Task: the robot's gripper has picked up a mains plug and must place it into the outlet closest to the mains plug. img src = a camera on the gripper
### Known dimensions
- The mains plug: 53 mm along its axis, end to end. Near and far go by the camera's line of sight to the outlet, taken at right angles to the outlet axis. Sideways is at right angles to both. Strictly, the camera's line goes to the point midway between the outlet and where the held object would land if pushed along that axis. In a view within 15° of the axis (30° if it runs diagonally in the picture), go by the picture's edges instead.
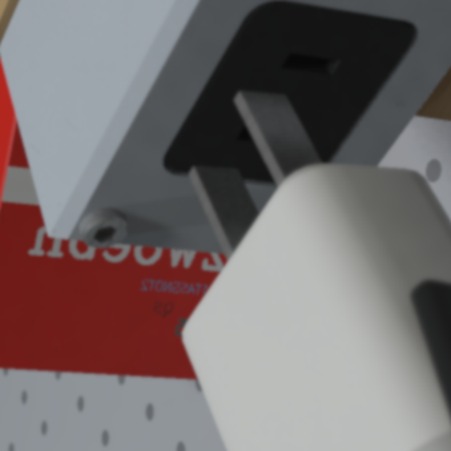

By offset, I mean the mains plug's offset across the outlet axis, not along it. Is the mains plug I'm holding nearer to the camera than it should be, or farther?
It's nearer than it should be.

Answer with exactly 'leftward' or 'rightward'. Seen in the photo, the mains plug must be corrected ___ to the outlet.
rightward

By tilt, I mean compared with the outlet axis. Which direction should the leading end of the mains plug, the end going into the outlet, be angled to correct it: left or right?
right

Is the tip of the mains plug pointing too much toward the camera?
Yes

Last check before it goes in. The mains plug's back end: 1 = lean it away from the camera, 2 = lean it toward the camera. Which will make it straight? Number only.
2

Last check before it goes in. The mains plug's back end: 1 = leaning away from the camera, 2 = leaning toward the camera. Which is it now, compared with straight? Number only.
1
